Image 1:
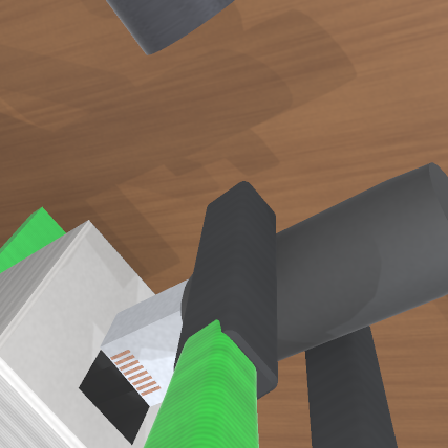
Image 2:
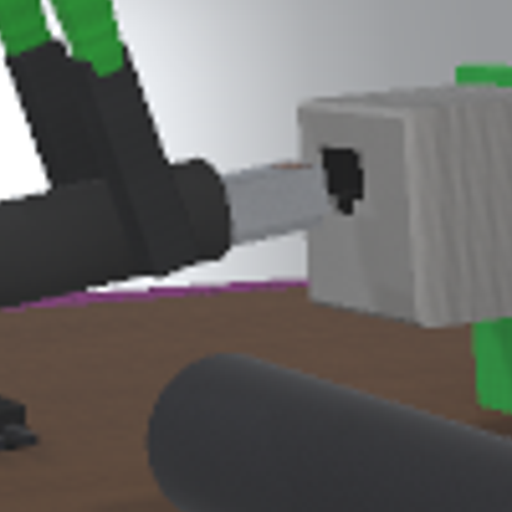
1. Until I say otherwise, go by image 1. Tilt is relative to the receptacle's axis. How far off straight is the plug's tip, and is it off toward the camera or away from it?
6.8°, toward the camera

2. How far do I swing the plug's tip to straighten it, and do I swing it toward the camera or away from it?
6.8°, away from the camera

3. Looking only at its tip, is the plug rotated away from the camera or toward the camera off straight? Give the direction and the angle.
Toward the camera, 6.8°

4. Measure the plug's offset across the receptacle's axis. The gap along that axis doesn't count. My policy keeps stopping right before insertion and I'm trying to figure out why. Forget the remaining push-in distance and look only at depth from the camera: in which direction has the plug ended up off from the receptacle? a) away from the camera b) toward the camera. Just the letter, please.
b

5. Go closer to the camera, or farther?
Farther.

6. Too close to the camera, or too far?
Too close.

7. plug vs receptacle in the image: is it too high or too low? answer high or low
high

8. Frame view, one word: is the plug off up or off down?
up
